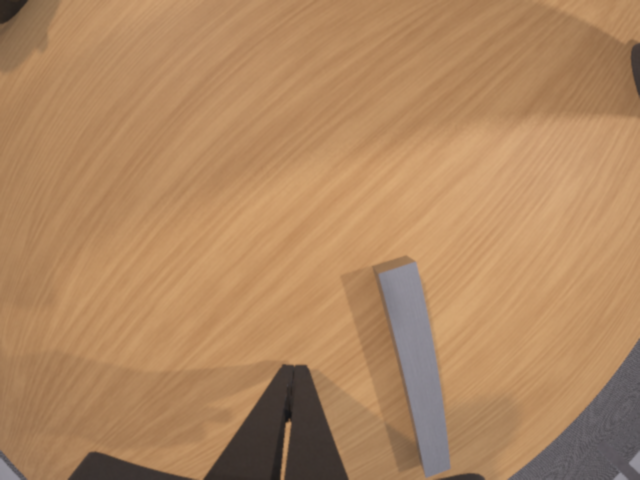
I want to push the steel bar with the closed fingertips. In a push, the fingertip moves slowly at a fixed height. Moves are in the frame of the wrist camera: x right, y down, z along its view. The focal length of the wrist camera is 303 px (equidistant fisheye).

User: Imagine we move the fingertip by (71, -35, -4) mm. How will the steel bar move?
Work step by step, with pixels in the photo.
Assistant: The push goes from (294, 370) to (445, 298).
In the photo, it goes mostly right.
The center of mass is at (422, 390).
The push's line passes above the center of mass.
Pushing right, above the center of mass, turns it clockwise.
Answer: It slides, and turns clockwise by about 25° (seen from above).

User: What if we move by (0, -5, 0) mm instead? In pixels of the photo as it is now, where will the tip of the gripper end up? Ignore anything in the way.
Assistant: (294, 360)
